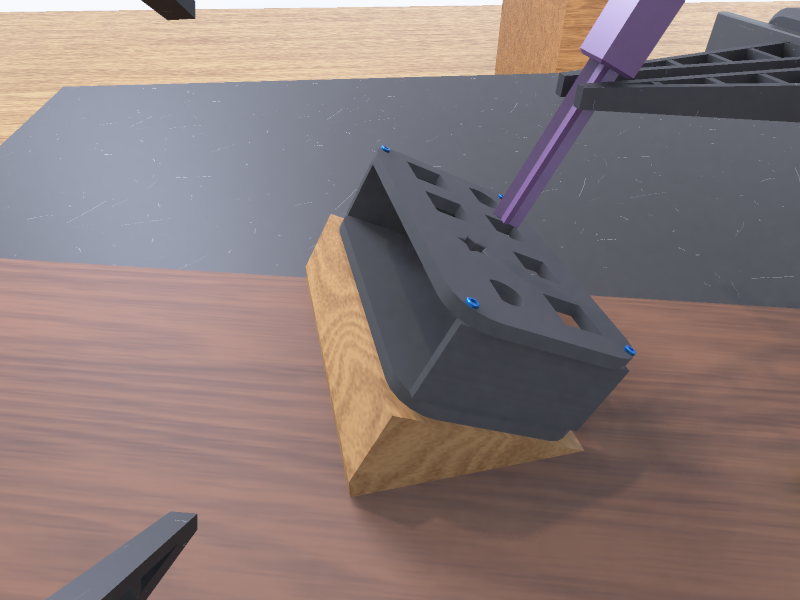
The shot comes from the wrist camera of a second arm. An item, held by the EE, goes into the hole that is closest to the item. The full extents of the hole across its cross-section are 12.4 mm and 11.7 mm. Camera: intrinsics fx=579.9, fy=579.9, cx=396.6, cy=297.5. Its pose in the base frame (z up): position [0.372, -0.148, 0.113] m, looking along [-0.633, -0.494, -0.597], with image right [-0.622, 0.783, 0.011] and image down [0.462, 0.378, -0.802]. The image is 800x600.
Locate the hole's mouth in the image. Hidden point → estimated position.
(474, 245)

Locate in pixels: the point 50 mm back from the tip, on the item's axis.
(593, 82)

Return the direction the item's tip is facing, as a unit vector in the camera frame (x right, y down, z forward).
[-0.45, 0.77, 0.45]

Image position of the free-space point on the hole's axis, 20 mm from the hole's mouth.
(504, 196)

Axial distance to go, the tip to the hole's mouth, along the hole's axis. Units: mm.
12.4 mm

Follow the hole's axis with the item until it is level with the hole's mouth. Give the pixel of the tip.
(486, 249)

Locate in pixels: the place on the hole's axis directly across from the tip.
(492, 215)

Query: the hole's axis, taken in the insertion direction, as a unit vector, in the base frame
[0.36, -0.28, -0.89]

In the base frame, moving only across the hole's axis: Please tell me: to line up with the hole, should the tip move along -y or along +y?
-y

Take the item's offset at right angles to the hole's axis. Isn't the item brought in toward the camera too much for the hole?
No

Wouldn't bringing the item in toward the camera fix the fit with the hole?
Yes

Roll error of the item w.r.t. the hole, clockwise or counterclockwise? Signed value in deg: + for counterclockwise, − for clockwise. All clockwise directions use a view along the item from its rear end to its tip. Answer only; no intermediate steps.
0

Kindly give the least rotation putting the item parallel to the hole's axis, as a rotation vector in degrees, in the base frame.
[0, 0, 0]
